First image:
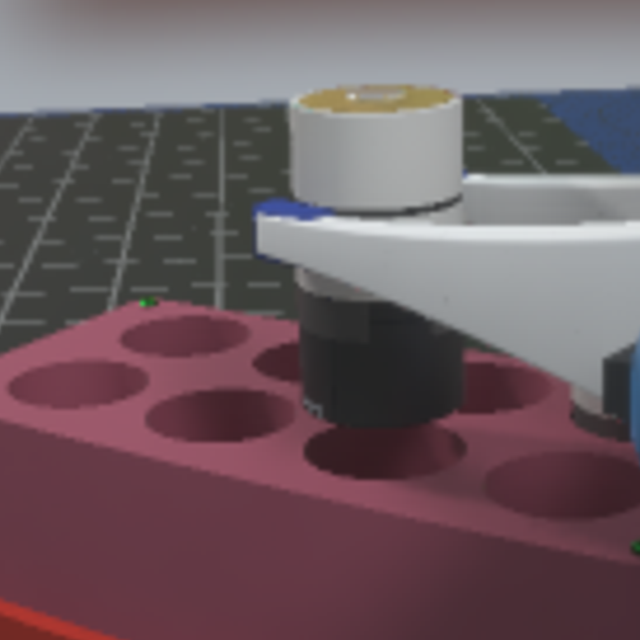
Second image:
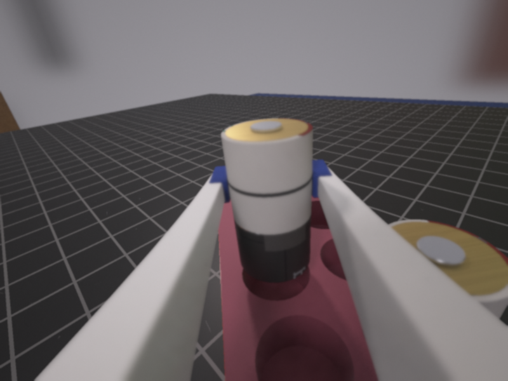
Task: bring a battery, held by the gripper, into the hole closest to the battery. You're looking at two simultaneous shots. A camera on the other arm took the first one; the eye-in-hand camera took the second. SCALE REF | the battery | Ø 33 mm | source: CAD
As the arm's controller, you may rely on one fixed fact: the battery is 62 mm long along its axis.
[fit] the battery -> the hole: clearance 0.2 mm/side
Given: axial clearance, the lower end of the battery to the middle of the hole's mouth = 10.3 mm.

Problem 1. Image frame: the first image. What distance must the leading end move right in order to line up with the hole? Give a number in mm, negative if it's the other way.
0.0
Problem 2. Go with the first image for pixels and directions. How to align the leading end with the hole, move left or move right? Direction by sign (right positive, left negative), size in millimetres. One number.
0.0
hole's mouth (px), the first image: [384, 448]
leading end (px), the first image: [383, 400]
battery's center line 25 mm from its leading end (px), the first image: [380, 280]
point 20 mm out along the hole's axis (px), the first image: [382, 354]
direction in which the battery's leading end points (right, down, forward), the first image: [0.03, 0.98, 0.20]
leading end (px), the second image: [274, 255]
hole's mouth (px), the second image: [275, 271]
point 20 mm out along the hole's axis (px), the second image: [273, 239]
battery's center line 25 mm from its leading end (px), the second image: [271, 211]
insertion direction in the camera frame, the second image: [0.08, 0.89, 0.46]
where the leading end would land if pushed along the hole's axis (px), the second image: [275, 271]
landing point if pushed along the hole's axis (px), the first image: [384, 448]
